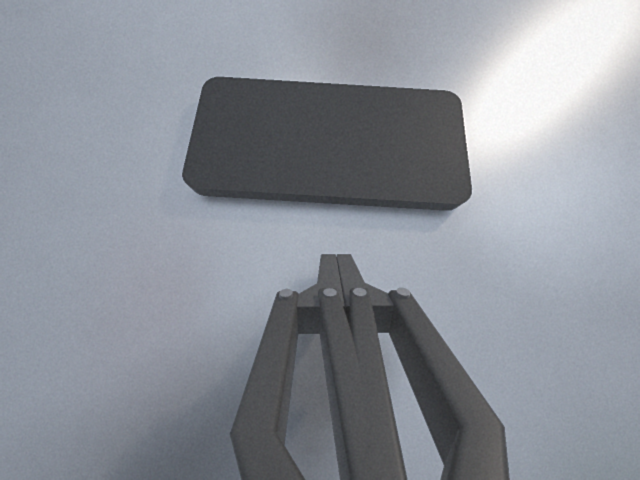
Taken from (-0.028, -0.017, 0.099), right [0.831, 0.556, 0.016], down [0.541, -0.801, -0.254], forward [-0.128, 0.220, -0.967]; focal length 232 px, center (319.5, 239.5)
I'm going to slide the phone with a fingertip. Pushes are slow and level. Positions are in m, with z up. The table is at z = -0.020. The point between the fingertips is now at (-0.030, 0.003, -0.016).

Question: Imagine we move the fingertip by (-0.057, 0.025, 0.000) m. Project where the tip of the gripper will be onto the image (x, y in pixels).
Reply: (273, 169)

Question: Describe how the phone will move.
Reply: It slides, and turns clockwise by about 15° (seen from above).

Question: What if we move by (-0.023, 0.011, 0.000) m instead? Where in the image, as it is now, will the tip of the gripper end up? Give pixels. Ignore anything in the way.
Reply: (310, 223)

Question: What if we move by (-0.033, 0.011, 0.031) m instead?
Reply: (287, 185)
